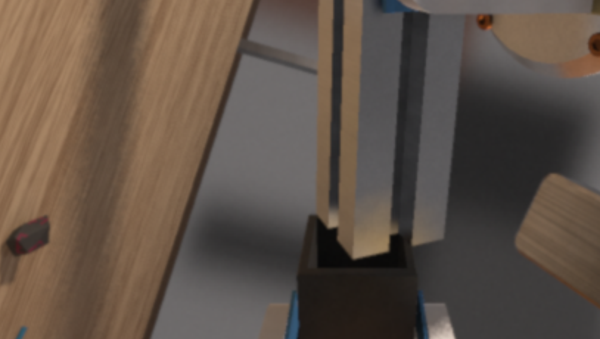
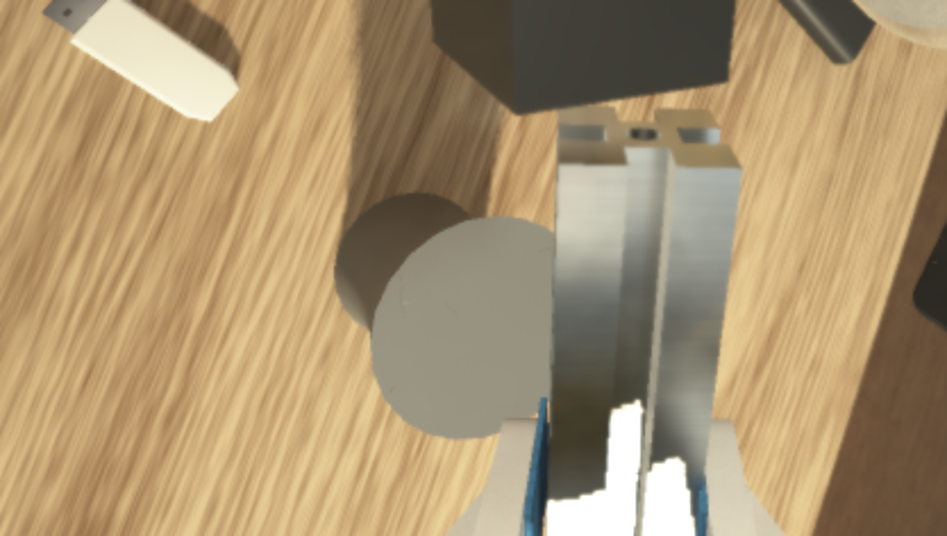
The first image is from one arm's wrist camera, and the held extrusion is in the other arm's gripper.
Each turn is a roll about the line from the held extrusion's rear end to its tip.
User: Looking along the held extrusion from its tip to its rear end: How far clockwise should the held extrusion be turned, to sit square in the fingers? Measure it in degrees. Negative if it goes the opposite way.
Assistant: 5
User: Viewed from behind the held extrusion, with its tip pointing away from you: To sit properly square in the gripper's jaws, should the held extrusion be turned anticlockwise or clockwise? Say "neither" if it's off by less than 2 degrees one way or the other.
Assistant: anticlockwise
